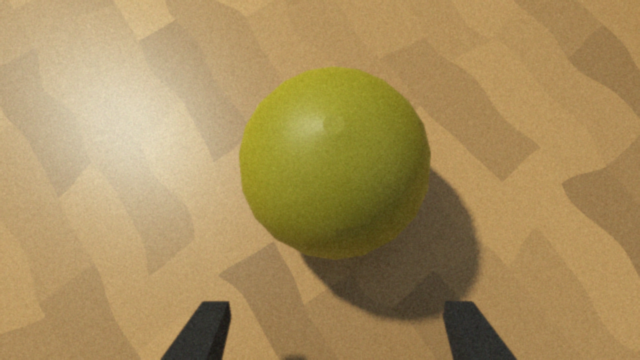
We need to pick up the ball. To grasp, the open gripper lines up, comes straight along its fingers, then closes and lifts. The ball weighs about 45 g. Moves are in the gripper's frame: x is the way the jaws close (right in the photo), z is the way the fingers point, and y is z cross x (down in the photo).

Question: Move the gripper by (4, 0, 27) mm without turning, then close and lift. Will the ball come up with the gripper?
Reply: No

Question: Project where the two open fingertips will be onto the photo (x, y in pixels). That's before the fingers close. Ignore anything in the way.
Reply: (260, 245) and (436, 244)
